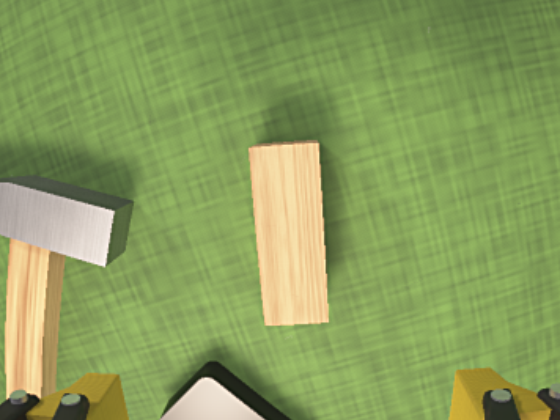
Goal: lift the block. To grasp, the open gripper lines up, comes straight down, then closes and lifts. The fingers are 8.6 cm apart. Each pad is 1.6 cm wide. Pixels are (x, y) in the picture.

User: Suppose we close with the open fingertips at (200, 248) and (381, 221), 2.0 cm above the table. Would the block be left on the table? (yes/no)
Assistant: no
